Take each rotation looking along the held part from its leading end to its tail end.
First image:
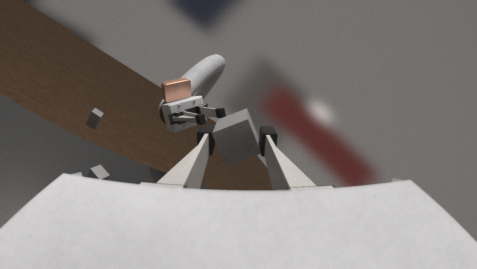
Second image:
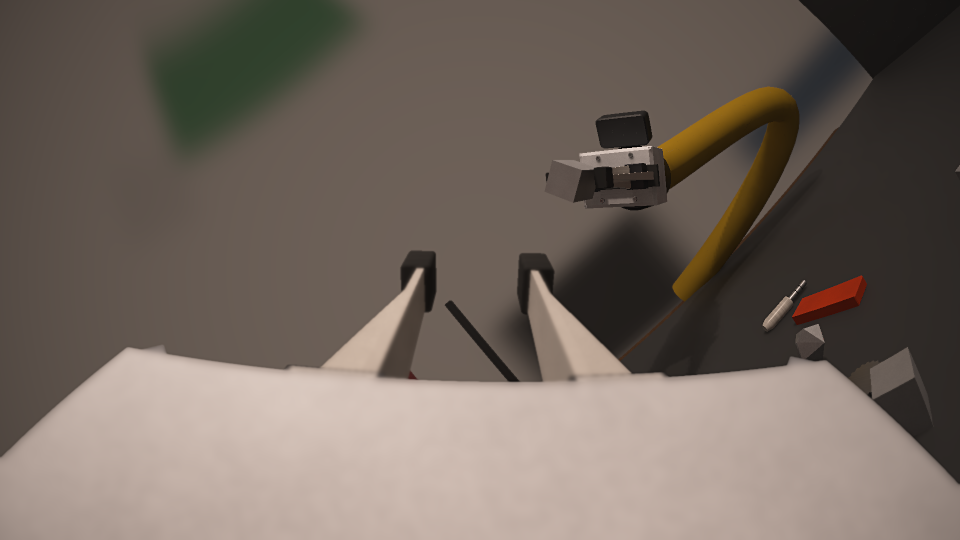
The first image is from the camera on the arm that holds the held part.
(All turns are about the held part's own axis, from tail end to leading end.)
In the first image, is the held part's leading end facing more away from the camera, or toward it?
away
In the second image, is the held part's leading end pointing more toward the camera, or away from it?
toward
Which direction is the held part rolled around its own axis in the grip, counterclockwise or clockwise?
clockwise
